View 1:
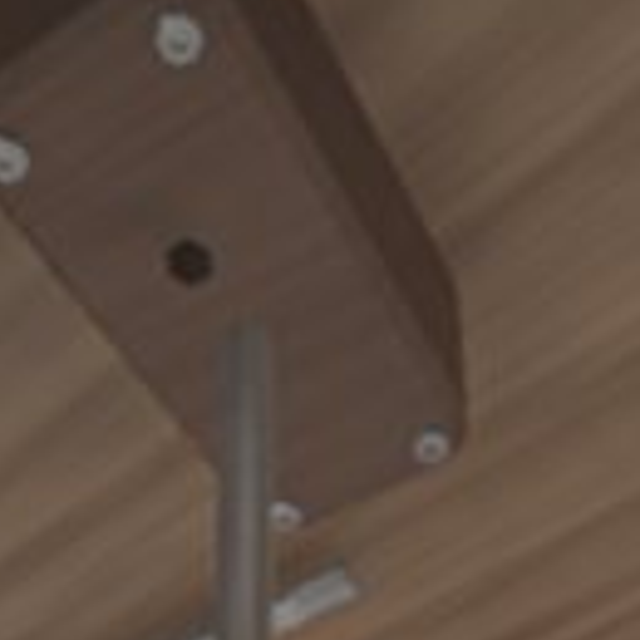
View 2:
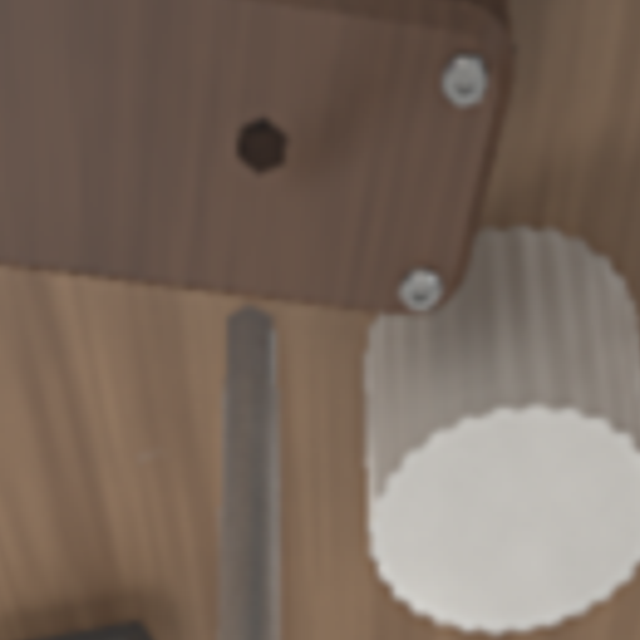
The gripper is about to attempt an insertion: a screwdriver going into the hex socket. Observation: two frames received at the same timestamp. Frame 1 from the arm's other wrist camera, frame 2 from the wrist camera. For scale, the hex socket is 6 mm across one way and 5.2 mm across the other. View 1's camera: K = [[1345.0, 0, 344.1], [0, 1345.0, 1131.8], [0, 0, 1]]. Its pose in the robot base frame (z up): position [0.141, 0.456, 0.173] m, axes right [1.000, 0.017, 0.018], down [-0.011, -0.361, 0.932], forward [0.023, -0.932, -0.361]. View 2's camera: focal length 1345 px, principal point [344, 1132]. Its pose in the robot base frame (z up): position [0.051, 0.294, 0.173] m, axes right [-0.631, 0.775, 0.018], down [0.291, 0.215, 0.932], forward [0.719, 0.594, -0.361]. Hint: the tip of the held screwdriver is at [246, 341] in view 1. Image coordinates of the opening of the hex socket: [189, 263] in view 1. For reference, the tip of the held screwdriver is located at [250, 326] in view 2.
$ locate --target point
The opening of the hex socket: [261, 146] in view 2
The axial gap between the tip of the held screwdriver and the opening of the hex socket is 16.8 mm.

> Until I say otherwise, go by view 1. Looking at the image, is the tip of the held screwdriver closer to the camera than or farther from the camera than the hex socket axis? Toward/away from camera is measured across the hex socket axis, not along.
closer
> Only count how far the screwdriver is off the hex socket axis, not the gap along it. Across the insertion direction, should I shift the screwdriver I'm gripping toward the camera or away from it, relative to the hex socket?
I should shift it away from the camera.
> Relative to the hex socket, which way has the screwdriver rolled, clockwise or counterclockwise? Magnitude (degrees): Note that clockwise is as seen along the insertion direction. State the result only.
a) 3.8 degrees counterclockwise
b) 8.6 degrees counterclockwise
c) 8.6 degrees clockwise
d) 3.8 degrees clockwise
b
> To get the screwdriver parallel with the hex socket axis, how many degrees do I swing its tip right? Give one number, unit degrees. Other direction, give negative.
0.0
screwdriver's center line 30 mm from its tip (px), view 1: [244, 558]
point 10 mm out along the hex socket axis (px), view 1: [187, 326]
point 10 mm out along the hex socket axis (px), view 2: [261, 211]
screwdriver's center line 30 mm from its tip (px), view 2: [248, 545]
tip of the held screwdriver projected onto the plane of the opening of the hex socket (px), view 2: [252, 217]
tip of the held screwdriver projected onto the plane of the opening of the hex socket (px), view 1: [247, 232]
